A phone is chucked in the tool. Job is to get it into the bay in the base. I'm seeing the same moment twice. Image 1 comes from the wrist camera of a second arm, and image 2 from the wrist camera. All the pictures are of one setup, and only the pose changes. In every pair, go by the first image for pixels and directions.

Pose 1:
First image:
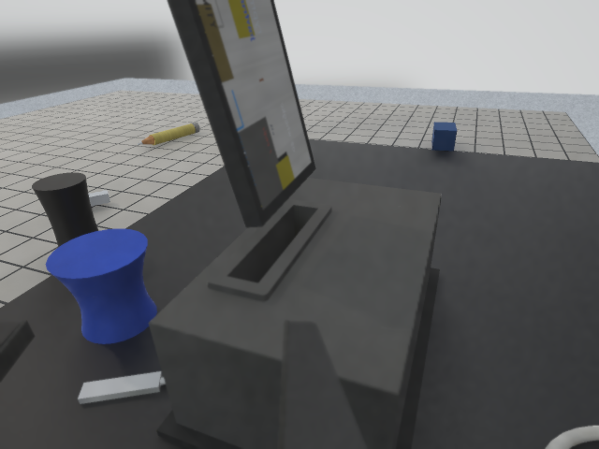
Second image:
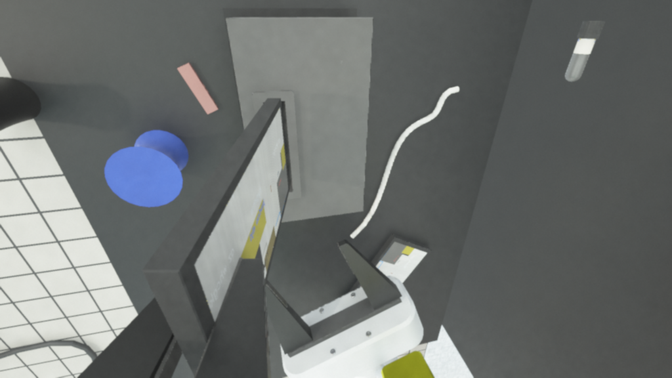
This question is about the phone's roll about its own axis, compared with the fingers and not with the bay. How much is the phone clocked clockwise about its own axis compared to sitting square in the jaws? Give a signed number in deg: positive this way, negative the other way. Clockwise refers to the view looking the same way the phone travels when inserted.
0.0
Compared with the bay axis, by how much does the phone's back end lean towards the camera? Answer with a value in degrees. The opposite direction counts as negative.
-4.4
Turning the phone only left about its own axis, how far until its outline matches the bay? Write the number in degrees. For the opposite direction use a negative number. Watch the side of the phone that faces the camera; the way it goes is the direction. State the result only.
0.0
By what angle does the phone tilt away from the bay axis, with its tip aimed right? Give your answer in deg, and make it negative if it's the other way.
12.4
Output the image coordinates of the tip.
(285, 194)
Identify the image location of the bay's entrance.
(278, 237)
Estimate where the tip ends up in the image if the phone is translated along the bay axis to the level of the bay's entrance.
(287, 227)
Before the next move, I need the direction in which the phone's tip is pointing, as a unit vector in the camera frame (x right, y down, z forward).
[0.25, 0.88, 0.41]

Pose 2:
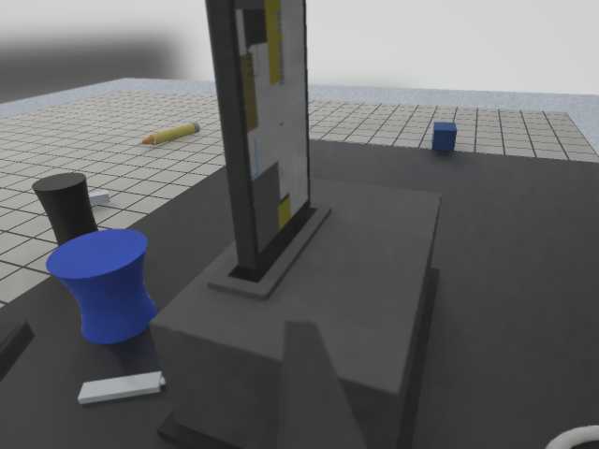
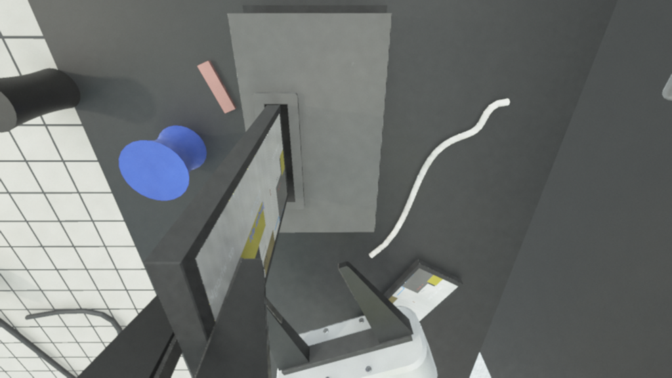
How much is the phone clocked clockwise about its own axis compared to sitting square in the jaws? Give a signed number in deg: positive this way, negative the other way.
0.0
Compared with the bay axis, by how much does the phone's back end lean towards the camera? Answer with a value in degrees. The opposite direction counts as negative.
0.1
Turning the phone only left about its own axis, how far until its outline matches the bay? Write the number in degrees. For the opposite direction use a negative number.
0.0
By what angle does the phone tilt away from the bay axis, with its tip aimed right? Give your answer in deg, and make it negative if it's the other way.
0.1
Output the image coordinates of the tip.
(279, 232)
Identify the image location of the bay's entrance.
(278, 237)
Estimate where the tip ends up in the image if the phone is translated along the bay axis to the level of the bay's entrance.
(279, 234)
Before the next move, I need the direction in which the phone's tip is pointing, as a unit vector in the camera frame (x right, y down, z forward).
[0.03, 0.88, 0.48]

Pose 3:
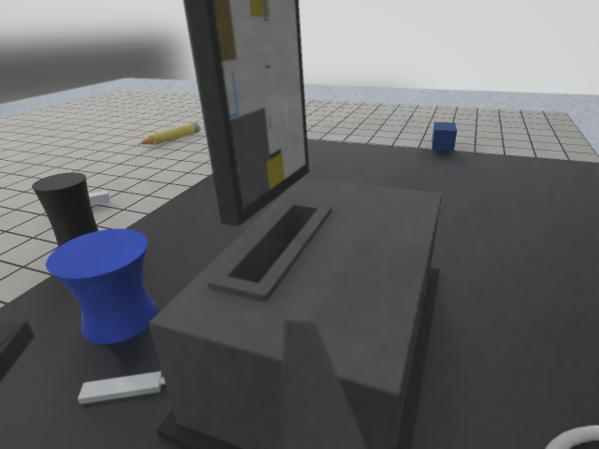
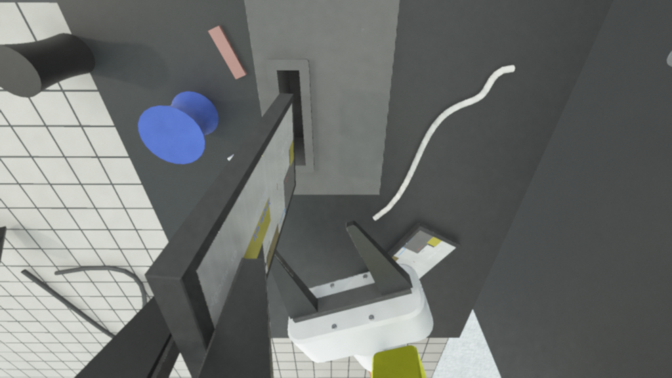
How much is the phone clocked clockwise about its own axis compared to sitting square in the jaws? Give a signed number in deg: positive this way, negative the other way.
2.9
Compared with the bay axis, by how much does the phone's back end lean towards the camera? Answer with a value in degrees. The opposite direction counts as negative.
-3.0
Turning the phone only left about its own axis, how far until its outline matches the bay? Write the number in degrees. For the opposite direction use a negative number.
-2.8
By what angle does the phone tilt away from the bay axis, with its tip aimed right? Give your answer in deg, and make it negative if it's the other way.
1.9
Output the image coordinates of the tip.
(271, 194)
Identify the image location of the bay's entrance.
(278, 237)
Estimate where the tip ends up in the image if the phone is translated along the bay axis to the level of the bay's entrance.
(274, 241)
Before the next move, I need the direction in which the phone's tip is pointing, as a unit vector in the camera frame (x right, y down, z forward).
[0.07, 0.90, 0.43]

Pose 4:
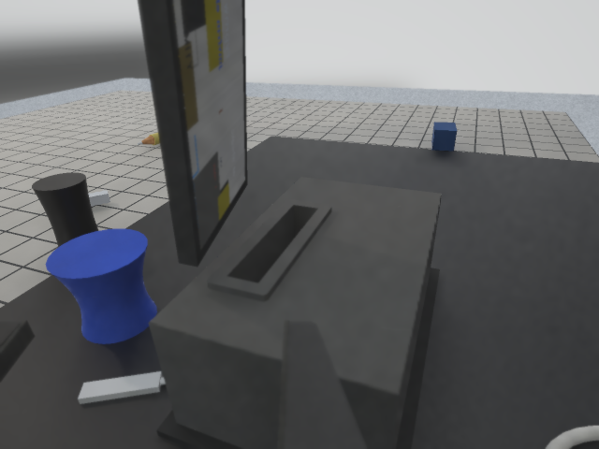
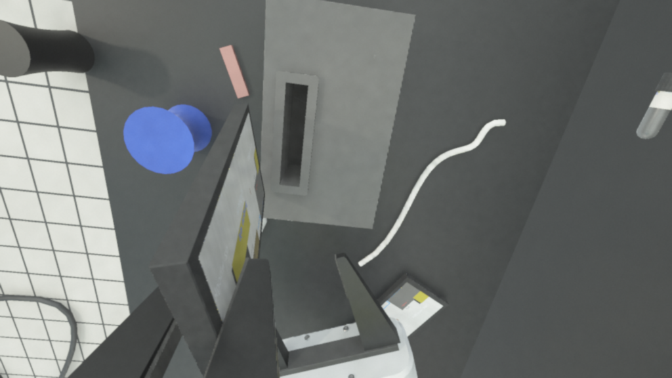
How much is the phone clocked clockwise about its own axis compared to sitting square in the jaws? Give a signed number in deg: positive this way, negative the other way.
-2.2
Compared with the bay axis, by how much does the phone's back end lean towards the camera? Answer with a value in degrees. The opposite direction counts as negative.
10.0
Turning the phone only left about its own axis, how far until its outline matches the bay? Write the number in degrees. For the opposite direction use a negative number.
10.2
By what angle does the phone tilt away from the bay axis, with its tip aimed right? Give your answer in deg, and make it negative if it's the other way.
-4.2
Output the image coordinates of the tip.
(217, 219)
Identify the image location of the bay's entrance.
(278, 237)
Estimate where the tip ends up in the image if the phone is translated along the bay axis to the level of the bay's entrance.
(220, 239)
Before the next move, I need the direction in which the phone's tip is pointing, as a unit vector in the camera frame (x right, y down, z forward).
[-0.07, 0.79, 0.61]

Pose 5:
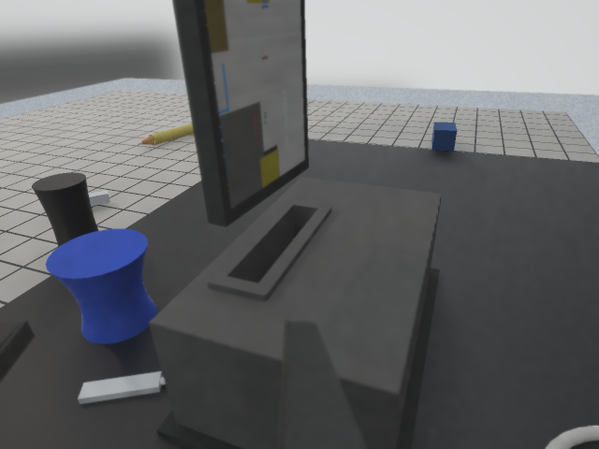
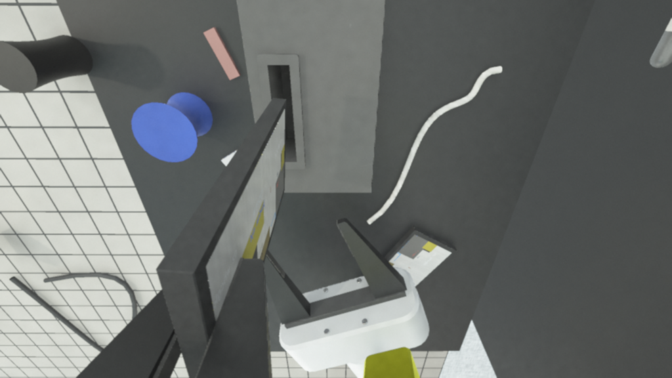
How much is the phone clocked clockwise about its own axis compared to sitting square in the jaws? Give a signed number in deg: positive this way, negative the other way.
6.1
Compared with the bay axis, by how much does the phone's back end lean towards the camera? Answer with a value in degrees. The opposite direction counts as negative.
0.0
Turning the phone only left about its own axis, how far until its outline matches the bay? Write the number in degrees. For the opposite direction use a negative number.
-6.1
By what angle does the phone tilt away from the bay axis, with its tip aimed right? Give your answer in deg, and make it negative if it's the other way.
0.1
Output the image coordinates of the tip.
(265, 192)
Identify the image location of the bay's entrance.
(278, 237)
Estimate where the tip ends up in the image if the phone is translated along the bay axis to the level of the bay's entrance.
(270, 249)
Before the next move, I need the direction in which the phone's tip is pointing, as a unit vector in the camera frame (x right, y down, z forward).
[0.03, 0.88, 0.48]

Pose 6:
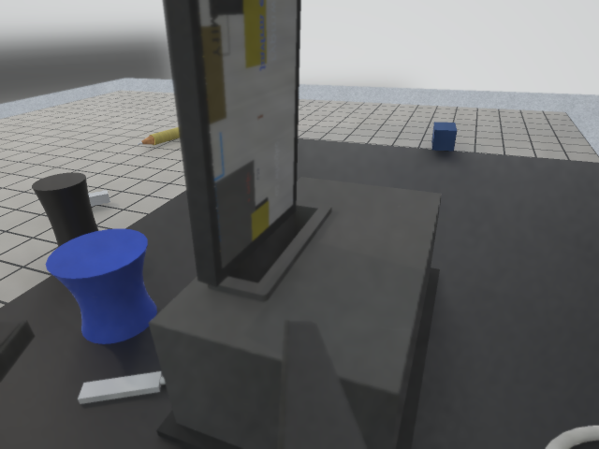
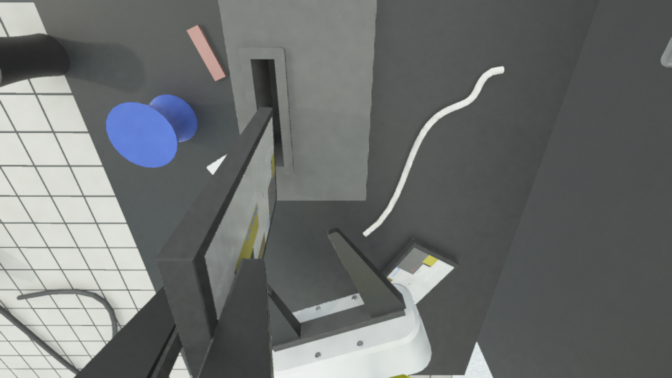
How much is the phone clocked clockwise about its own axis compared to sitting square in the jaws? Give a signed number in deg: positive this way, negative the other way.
3.1
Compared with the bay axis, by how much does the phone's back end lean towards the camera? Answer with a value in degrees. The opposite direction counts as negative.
1.6
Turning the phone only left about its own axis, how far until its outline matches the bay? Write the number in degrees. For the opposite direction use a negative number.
-3.1
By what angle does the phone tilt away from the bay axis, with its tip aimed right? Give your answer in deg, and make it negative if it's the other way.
-3.1
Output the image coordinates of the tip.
(254, 241)
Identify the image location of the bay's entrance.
(278, 237)
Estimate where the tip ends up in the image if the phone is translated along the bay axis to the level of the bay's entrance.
(256, 262)
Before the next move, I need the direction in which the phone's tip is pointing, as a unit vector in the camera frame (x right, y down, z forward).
[-0.03, 0.87, 0.50]
